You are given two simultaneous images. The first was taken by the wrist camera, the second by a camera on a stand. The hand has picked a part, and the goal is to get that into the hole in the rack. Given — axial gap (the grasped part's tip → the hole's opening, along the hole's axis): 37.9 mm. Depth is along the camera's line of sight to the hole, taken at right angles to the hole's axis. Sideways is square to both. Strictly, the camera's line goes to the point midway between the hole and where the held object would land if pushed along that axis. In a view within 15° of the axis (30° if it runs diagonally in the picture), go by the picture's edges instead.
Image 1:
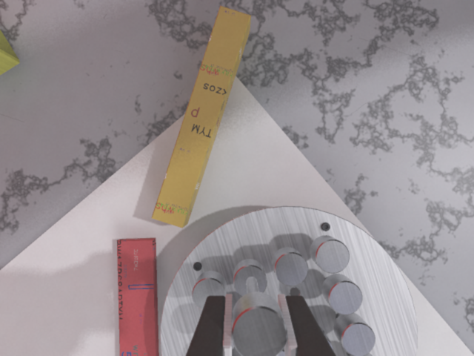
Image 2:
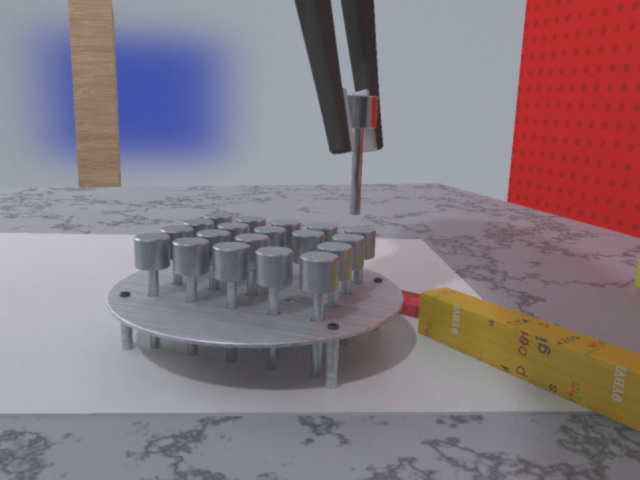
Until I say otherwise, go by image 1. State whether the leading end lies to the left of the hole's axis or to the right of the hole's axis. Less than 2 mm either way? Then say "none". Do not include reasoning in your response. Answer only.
left
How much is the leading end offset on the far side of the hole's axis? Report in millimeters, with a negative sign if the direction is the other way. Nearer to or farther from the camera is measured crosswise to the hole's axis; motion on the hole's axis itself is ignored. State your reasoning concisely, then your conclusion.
Image 1: leading end at (251, 282), hole at (294, 292)
Image 2: leading end at (354, 214), hole at (291, 299)
Let g be the gap along the axis, d the offset away from image 1's camera, and s the offset to the right in image 1
s ≈ -17.2 mm
In image 1 it looks -11.7 mm out along the axis: 0.33 g + 0.94 d + 0.12 s = -11.7
In image 2 it looks 38.7 mm out along the axis: 0.95 g + 0.1 d - 0.3 s = 38.7
Solving: g = 37.8 mm, d = -23.5 mm
Answer: -23.5
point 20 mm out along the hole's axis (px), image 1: (301, 305)
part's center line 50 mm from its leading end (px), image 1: (259, 332)
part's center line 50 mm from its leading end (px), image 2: (359, 100)
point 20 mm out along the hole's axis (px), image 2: (292, 256)
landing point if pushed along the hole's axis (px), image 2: (351, 294)
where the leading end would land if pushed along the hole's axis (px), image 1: (248, 261)
